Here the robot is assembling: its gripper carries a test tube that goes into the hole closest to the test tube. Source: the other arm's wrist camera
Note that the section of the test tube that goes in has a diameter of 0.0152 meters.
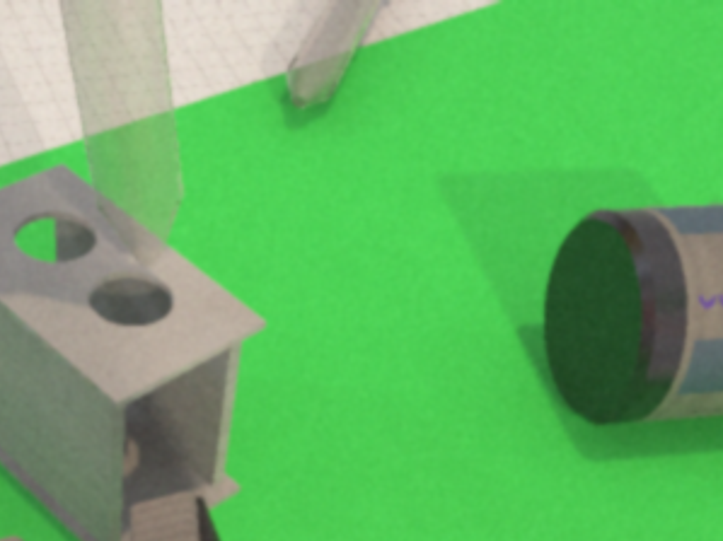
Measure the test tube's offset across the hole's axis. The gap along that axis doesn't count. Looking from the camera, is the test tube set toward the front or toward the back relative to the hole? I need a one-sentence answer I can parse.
It is set toward the back.
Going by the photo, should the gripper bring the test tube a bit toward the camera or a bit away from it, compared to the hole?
A bit toward the camera, 2 mm.
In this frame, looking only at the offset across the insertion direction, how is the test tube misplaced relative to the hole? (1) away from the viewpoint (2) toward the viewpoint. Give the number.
1
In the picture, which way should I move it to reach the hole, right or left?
left
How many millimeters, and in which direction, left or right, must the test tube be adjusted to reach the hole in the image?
3 mm, left
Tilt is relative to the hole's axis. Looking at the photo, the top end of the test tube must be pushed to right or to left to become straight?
right
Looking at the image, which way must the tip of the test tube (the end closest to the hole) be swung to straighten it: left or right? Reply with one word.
left
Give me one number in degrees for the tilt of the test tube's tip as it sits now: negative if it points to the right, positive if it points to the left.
-9°
